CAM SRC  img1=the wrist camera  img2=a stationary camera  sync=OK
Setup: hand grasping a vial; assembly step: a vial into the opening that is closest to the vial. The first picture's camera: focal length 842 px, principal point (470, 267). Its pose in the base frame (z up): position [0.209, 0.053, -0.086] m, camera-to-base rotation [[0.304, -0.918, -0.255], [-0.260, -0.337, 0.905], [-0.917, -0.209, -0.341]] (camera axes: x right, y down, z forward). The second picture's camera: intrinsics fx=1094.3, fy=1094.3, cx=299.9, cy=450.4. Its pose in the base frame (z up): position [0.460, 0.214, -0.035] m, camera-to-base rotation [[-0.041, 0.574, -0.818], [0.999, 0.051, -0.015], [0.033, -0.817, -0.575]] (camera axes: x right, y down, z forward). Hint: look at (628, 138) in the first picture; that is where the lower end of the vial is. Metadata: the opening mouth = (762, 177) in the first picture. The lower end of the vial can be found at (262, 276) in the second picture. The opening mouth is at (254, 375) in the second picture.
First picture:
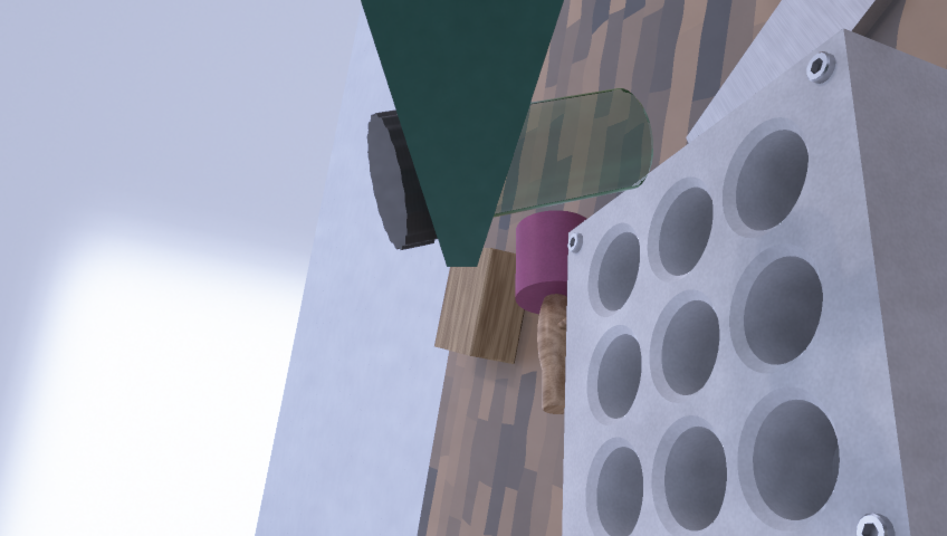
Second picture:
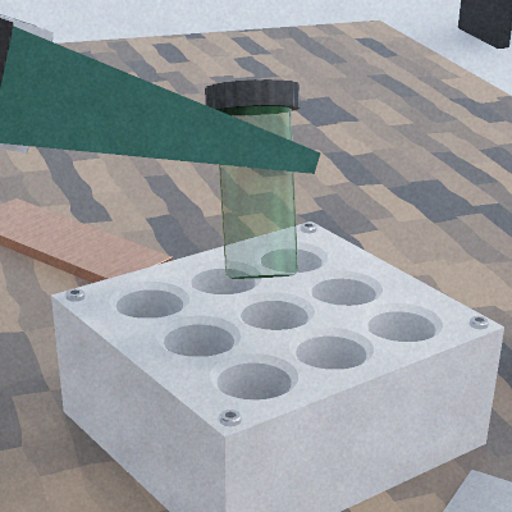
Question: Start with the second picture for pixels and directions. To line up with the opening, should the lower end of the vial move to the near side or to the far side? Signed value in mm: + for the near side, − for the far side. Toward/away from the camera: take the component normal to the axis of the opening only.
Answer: 0.3
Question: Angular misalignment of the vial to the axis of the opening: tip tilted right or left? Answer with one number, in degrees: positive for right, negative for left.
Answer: 4
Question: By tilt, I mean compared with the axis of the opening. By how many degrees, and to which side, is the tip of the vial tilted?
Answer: 4° to the right
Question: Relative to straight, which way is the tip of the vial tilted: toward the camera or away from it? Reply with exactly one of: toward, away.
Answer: toward
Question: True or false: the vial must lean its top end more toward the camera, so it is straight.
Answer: True
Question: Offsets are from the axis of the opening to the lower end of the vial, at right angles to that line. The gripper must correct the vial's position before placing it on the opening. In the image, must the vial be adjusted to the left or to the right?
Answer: To the left
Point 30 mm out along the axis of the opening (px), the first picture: (634, 138)
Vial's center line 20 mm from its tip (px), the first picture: (532, 155)
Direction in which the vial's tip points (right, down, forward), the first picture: [0.93, -0.21, 0.29]
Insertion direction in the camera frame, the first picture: [0.92, 0.21, 0.34]
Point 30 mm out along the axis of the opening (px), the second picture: (255, 277)
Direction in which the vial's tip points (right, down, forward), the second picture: [0.05, 0.98, 0.20]
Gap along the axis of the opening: 30.2 mm
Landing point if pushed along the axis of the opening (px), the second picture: (260, 375)
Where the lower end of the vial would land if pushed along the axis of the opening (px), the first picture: (756, 177)
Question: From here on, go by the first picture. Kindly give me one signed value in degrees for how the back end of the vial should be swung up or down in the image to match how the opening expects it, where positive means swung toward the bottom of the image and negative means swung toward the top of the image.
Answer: -24°
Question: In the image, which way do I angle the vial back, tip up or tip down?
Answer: Tip down
